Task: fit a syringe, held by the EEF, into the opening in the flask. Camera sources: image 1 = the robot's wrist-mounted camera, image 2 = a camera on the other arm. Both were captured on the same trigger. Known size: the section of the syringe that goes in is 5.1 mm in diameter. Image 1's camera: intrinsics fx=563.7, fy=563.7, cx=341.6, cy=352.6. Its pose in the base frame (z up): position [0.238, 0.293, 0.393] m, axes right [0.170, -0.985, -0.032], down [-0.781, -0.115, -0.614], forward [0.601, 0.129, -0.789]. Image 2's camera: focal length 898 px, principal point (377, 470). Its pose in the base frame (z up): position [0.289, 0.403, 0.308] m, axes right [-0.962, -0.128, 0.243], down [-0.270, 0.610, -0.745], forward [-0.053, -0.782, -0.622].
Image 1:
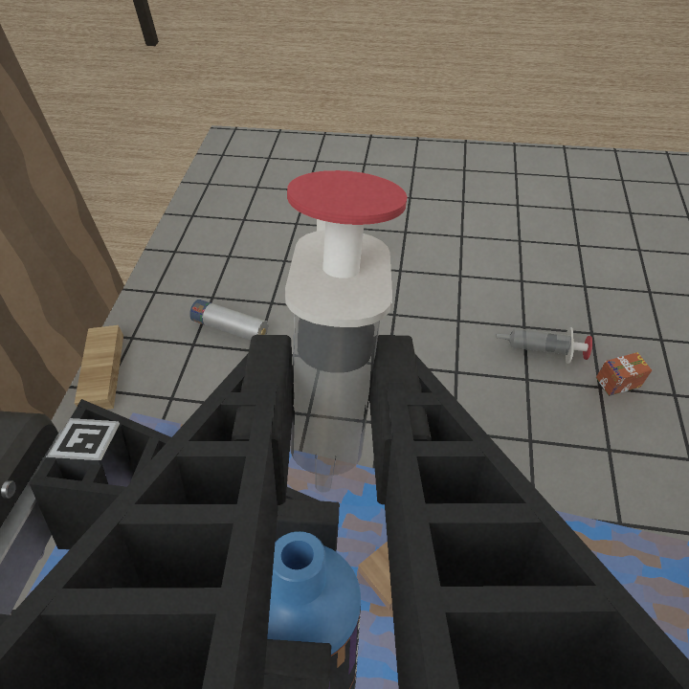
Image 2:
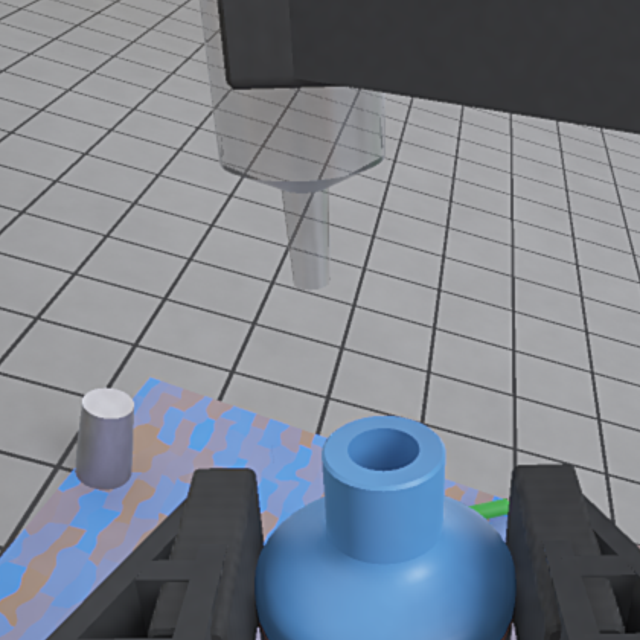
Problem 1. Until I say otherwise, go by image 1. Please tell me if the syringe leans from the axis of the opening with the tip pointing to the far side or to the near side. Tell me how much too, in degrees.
0 degrees

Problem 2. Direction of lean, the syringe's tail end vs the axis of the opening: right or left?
Right

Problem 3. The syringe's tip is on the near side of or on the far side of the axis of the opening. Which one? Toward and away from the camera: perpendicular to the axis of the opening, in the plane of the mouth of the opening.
Far side
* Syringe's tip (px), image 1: (323, 486)
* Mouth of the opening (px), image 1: (297, 554)
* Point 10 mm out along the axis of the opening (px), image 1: (296, 531)
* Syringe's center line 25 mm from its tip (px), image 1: (329, 413)
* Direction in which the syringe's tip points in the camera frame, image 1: [-0.07, 0.80, 0.60]
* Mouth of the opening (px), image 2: (383, 449)
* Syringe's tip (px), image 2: (311, 282)
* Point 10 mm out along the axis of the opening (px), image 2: (382, 377)
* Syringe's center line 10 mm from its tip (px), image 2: (305, 193)
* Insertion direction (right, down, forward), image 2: [0.01, 0.79, 0.61]
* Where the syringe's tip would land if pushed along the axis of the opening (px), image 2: (320, 419)
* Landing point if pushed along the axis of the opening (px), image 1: (323, 530)

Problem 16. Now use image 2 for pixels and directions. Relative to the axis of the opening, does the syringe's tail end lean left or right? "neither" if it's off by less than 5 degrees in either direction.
neither

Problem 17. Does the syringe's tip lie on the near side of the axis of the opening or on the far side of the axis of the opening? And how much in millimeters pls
7 mm to the far side

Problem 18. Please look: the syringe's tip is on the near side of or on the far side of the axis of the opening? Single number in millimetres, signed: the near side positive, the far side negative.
-7
